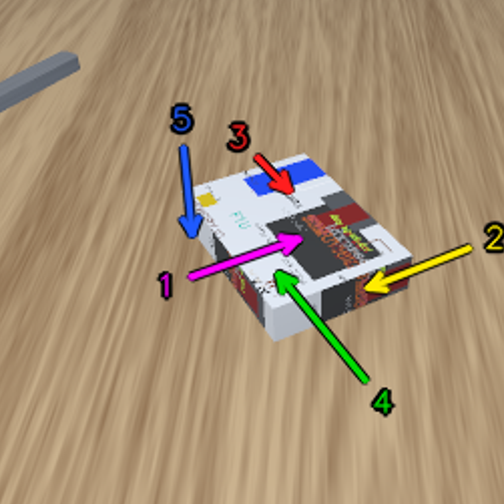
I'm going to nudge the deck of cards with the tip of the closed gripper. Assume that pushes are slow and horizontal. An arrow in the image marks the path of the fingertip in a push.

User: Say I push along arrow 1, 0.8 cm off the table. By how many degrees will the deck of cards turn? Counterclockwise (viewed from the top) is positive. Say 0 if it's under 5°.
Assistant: 0
